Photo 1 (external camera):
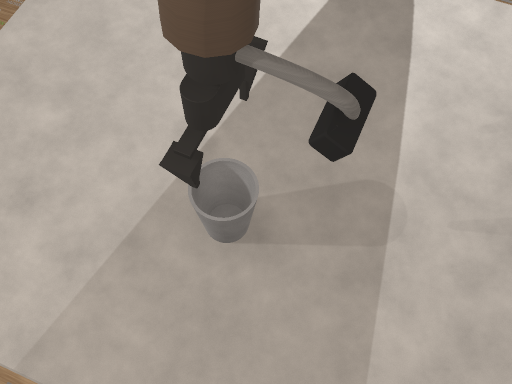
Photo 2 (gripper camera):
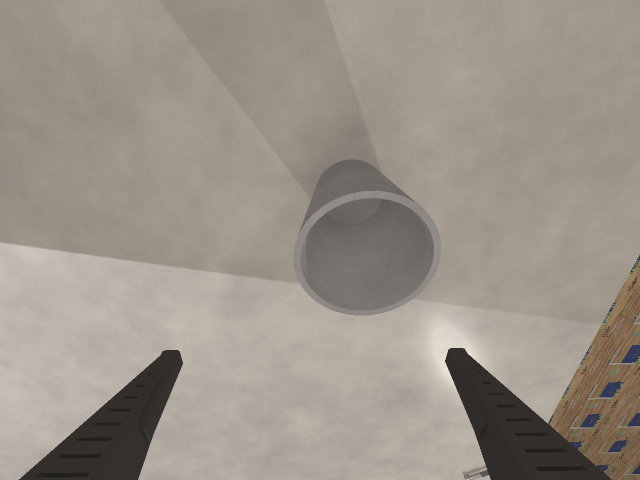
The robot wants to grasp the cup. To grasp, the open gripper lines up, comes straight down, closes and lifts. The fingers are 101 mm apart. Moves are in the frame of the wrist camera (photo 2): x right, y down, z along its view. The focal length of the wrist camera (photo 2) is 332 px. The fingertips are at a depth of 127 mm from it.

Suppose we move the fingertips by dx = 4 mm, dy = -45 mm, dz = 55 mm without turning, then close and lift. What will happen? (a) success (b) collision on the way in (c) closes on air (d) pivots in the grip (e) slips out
b
